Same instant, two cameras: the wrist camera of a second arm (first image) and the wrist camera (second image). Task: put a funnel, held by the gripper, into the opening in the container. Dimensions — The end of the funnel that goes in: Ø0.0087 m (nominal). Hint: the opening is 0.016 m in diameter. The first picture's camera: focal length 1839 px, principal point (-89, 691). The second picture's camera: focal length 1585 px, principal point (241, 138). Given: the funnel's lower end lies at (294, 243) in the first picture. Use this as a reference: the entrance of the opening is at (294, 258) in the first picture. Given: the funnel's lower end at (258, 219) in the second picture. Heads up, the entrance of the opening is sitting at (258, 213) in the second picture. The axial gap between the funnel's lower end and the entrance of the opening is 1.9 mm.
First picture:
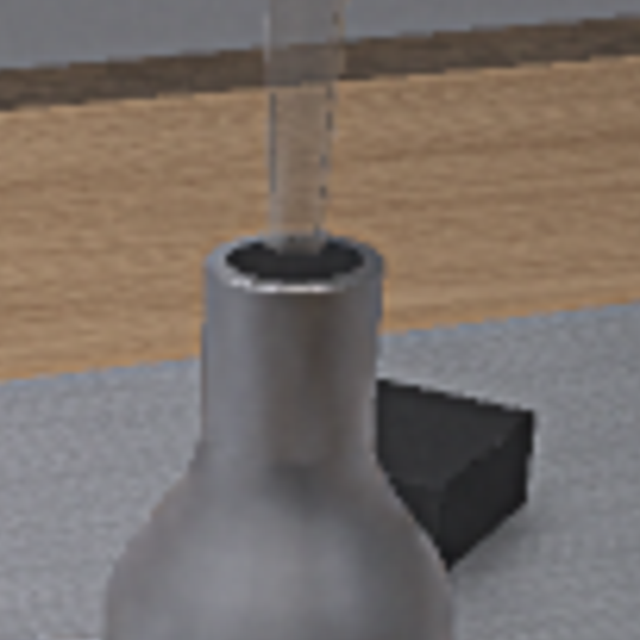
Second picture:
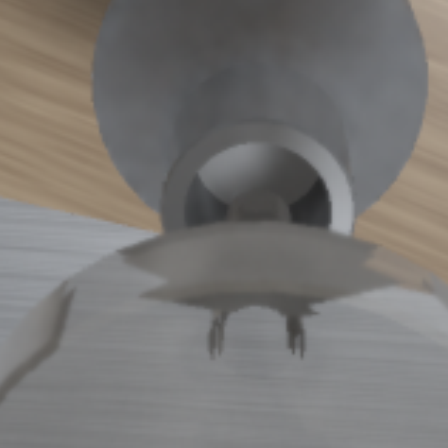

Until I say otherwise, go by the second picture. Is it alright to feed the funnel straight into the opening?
Yes. It's lined up and straight, so push it straight in.
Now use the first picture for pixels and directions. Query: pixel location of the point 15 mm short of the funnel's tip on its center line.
(301, 117)
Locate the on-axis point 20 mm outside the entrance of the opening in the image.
(302, 89)
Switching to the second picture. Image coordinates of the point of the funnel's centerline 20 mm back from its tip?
(257, 295)
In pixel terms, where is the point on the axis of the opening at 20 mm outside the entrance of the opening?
(257, 287)
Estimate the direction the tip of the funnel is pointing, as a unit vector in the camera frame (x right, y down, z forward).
[0.01, -0.32, 0.95]
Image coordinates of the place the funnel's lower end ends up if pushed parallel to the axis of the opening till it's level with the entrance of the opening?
(258, 213)
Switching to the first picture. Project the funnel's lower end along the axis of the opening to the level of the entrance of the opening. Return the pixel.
(294, 258)
